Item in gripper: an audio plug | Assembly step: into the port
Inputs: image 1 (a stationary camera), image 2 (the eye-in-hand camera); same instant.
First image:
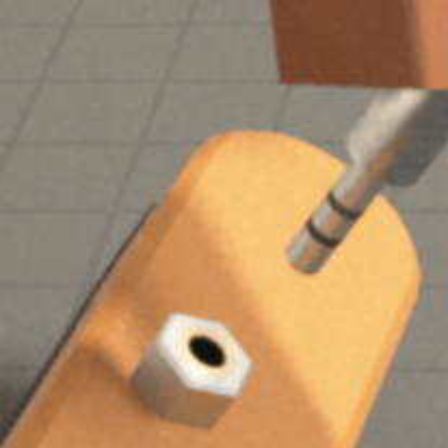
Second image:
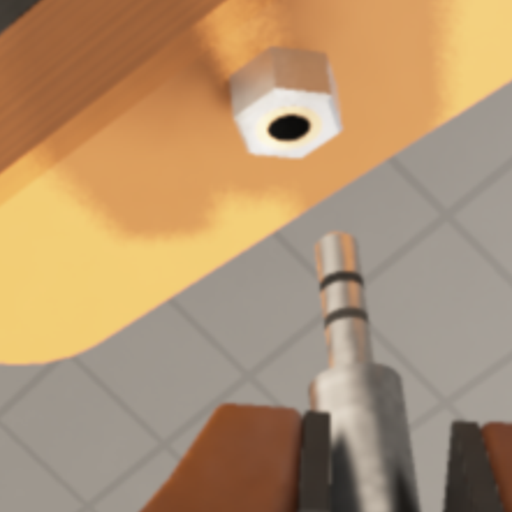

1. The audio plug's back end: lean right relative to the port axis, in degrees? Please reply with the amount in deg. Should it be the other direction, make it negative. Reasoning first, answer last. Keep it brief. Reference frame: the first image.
Leading end at [299, 264]
20 mm back along its center line: [420, 105]
If it were straight, that would be at [420, 105]
The difference has a component of 0.0 px right
At about 12.22 px/mm, that's 0.0 / 12.22 = 0.0 mm
Its back end leans asin(0.0 / 20) = 0° that way
=> 0
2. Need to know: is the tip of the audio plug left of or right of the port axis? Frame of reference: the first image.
right
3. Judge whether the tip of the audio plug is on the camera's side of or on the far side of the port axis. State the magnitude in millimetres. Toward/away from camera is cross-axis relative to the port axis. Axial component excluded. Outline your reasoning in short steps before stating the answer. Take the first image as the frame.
The first image: leading end at [299, 264], port at [206, 351]
The second image: leading end at [335, 240], port at [288, 127]
Let g be the gap along the axis, d the offset away from the first image's camera, and s the offset to the right in the first image
s ≈ 1.8 mm
In the first image it looks 10.6 mm out along the axis: 0.78 g + 0.62 d = 10.6
In the second image it looks 9.6 mm out along the axis: 0.78 g - 0.34 d + 0.52 s = 9.6
Solving: g = 12.0 mm, d = 2.0 mm
=> 2.0 mm to the far side
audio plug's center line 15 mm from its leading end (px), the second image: [356, 397]
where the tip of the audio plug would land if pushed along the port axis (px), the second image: [320, 126]
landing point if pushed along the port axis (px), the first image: [232, 352]
